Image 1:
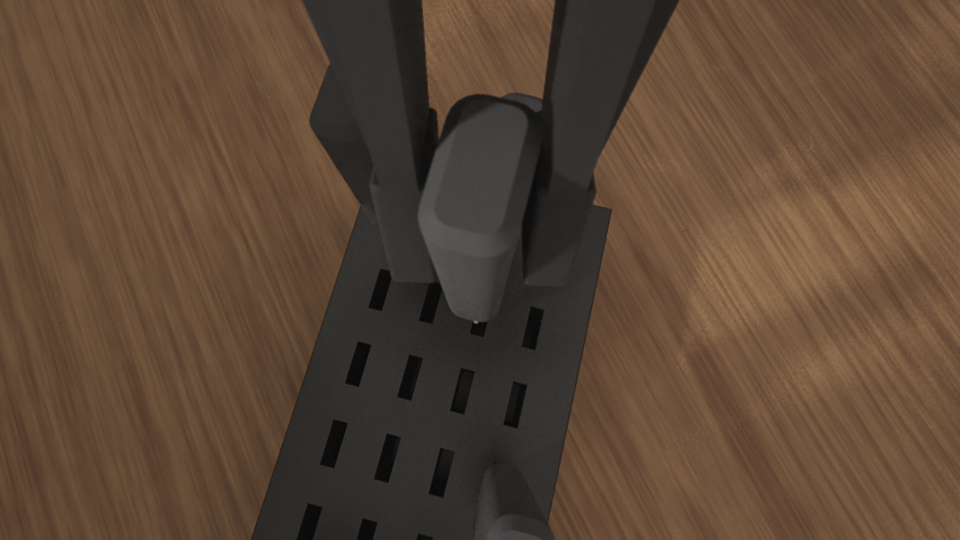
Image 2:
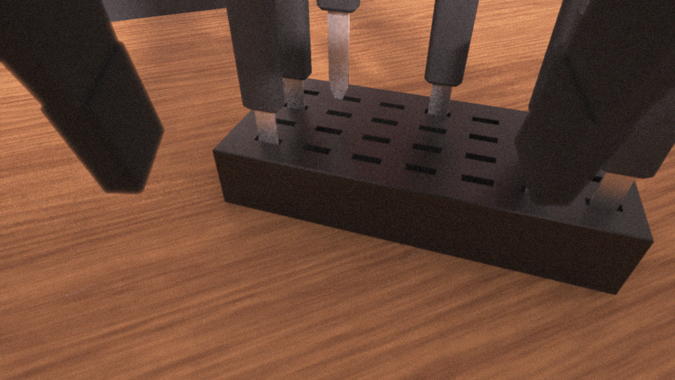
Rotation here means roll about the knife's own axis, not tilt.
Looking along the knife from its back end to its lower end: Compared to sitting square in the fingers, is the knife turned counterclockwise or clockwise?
Clockwise
